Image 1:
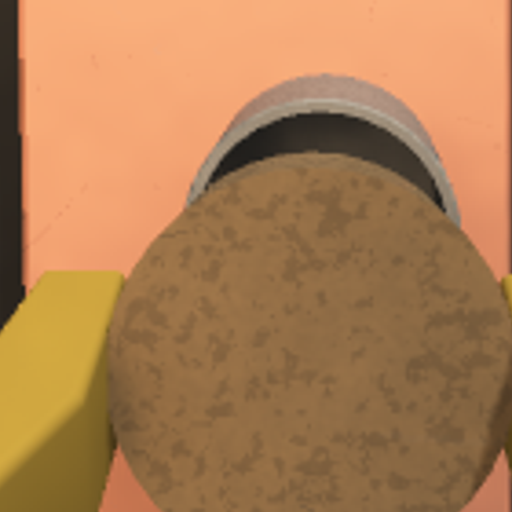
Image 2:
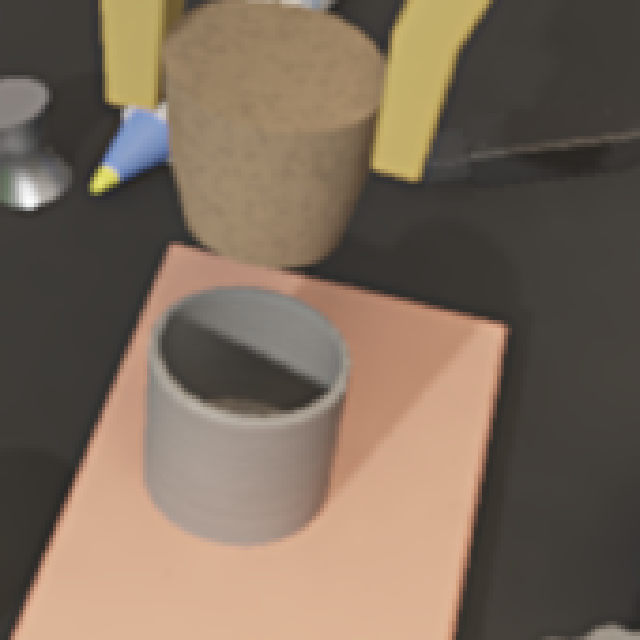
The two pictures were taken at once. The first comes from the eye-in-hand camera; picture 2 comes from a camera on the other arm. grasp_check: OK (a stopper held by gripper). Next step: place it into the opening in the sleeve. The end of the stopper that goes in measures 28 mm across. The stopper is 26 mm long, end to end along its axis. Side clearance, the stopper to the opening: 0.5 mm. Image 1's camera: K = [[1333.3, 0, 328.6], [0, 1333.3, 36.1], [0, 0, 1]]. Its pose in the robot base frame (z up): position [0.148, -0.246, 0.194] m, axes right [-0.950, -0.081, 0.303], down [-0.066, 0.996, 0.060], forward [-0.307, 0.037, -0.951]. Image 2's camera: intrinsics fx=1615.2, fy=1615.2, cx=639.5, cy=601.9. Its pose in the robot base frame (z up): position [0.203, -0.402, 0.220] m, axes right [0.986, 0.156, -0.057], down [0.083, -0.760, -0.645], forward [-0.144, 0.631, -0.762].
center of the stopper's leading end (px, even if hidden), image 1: [312, 283]
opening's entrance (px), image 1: [321, 238]
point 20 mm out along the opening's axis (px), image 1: [316, 283]
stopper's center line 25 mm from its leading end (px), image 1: [311, 369]
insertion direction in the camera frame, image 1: [0.02, -0.07, 1.00]
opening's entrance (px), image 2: [251, 351]
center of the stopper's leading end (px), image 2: [265, 216]
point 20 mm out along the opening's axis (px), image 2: [262, 255]
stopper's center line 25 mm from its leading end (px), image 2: [277, 68]
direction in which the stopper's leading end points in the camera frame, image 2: [-0.24, 0.61, 0.76]
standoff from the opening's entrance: 2.93 cm
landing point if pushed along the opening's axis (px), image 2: [249, 361]
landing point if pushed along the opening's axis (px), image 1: [320, 218]
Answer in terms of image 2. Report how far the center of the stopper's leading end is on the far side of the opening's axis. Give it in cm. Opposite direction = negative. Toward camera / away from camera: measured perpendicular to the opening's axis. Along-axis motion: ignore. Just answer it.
-0.23
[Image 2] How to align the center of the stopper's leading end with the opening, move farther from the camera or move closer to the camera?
farther
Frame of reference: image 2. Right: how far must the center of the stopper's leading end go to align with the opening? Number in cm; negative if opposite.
0.02
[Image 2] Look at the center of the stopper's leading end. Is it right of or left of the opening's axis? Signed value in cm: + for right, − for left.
-0.02
